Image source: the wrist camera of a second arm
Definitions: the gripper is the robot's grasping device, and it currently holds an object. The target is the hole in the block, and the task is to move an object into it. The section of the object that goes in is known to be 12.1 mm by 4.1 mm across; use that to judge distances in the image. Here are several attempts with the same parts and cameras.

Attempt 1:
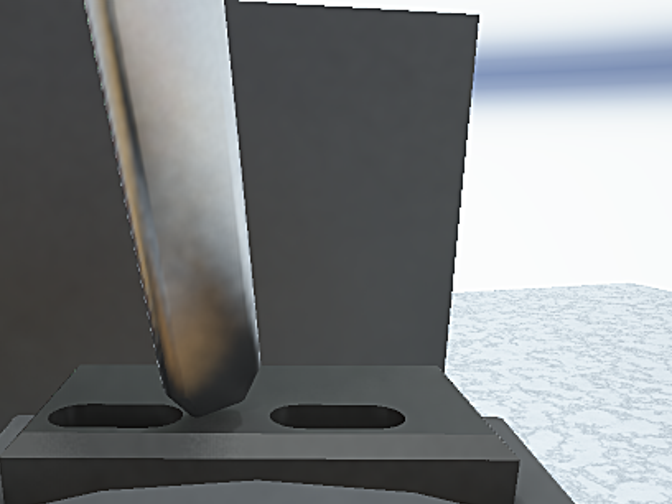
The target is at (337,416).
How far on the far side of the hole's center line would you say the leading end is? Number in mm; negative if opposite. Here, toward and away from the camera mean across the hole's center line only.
0.8

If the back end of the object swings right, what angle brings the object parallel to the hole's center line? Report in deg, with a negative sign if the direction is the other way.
5

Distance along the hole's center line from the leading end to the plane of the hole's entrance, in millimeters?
1.0 mm

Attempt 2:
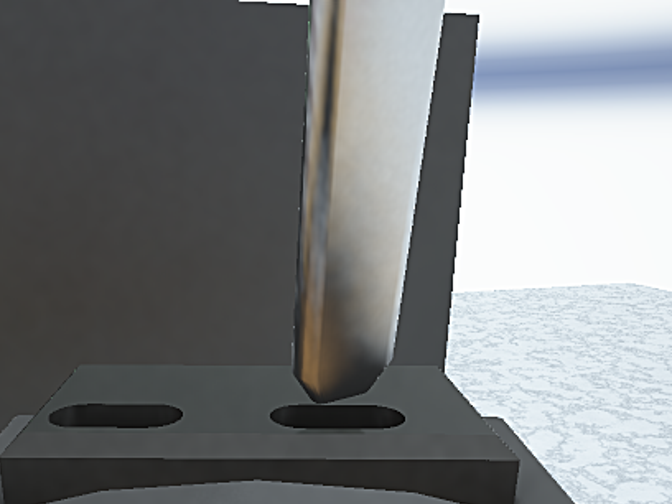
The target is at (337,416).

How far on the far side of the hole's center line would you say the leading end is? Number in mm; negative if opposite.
-1.8

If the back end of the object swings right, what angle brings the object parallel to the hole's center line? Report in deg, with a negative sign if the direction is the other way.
-2

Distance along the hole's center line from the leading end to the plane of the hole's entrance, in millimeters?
3.5 mm

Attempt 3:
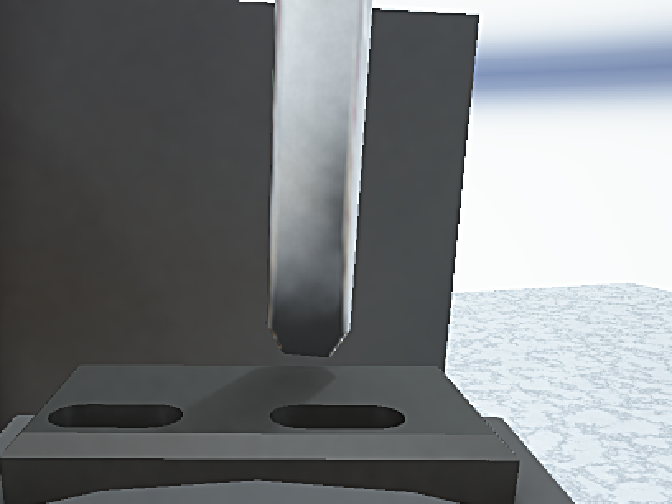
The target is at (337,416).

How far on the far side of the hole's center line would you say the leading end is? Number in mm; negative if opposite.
20.4

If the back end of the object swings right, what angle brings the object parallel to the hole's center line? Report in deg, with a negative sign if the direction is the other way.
-1

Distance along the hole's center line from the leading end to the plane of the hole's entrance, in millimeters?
1.9 mm
